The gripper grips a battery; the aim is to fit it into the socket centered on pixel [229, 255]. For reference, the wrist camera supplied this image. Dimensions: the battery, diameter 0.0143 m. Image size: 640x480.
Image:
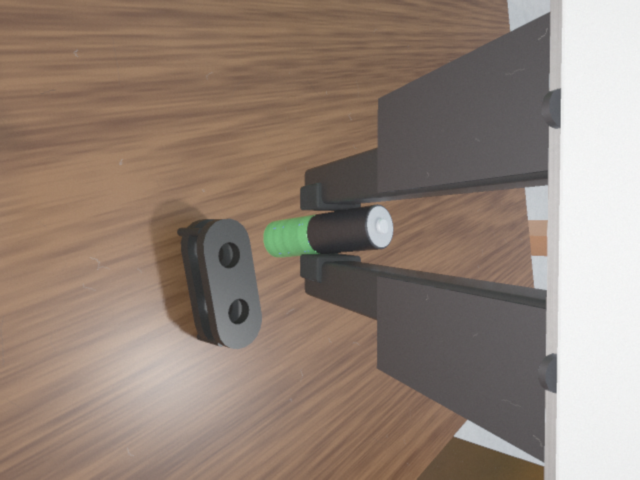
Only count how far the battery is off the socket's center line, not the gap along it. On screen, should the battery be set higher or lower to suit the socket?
lower
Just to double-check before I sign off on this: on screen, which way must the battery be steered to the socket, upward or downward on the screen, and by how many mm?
Downward, 8.4 mm
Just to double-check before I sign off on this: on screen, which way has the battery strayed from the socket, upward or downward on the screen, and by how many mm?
Upward, 8.4 mm
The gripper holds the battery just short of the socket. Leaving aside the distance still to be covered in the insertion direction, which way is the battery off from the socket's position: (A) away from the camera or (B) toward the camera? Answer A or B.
B
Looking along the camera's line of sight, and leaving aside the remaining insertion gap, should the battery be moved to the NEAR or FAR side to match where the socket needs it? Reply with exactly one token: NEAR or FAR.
FAR
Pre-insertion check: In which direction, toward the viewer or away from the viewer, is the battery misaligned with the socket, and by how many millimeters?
Toward the viewer, 36.9 mm
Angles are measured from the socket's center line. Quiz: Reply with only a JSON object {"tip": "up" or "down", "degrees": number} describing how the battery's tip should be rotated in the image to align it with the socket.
{"tip": "up", "degrees": 6}
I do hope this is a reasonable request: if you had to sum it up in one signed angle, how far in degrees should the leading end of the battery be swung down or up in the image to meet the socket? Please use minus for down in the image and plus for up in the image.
+6°
